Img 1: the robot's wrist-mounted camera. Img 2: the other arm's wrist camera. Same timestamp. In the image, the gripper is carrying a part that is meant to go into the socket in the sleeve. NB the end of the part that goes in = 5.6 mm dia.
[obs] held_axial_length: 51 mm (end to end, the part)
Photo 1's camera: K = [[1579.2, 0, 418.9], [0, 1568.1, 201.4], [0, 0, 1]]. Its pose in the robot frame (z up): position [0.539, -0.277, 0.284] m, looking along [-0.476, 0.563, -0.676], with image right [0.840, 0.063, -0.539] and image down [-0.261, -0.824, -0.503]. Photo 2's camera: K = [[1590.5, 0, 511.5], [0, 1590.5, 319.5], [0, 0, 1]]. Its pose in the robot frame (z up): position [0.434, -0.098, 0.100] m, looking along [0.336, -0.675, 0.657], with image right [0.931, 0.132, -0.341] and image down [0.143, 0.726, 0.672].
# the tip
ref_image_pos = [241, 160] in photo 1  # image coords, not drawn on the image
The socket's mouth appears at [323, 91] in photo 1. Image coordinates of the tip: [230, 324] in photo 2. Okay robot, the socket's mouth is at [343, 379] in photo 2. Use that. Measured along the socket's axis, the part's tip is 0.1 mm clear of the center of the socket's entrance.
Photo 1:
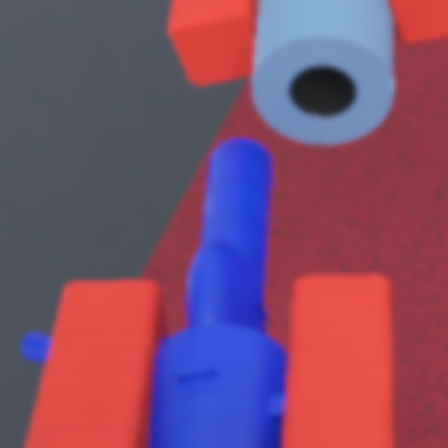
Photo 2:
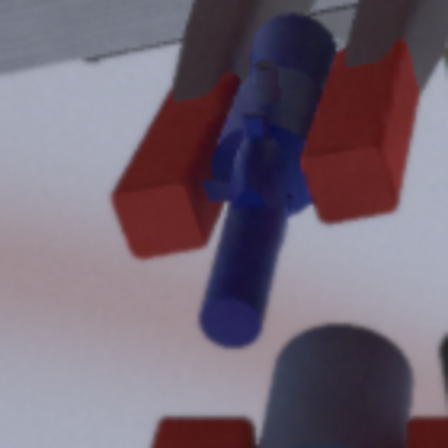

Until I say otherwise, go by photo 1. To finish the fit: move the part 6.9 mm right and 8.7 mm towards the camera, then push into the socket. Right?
Yes. It's already straight, so go ahead.

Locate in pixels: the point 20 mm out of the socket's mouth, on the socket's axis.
[317, 252]

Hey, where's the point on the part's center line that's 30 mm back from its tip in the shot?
[219, 417]

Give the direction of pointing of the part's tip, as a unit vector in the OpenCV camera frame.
[-0.02, -0.69, 0.73]

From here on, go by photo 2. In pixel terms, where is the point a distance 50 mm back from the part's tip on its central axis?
[294, 57]

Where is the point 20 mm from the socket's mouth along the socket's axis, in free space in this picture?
[361, 252]

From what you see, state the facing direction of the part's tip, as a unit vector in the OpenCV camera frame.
[0.00, 0.59, -0.81]

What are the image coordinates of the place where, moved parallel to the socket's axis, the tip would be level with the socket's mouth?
[230, 325]

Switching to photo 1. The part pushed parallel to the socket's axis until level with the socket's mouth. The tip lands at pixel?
[241, 159]
